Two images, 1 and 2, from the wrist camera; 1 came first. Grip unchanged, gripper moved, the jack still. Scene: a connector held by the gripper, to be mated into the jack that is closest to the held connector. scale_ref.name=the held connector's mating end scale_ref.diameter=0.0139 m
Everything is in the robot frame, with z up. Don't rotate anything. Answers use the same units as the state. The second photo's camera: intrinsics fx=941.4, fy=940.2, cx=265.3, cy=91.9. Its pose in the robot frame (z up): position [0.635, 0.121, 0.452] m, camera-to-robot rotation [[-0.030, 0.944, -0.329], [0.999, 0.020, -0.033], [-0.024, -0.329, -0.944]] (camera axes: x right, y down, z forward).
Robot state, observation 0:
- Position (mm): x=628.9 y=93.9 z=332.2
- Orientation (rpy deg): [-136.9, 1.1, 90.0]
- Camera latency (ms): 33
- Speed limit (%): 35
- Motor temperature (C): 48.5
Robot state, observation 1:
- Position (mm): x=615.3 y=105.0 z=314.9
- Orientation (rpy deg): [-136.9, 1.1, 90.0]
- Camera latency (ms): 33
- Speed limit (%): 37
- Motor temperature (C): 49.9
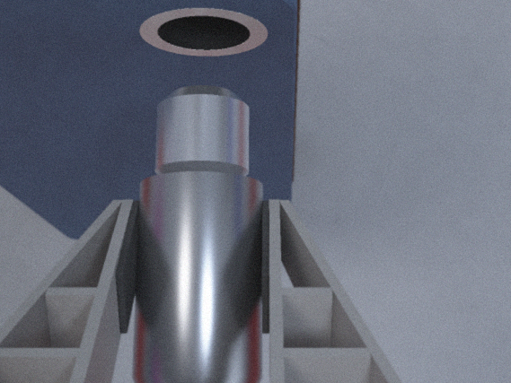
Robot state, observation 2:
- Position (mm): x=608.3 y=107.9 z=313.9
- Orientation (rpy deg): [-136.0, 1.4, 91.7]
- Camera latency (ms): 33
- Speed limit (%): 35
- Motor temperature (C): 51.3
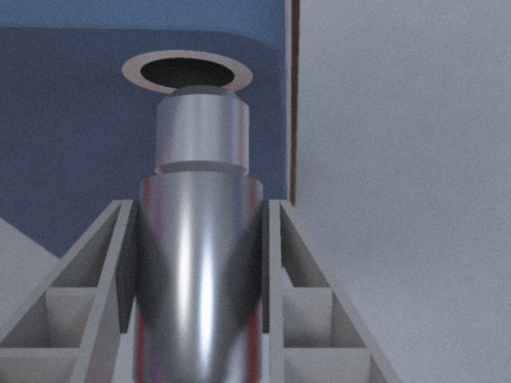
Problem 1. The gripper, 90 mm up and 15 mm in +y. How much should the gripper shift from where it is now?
x=0.0 y=15.0 z=90.0
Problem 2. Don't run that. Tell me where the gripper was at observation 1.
x=615.3 y=105.0 z=314.9
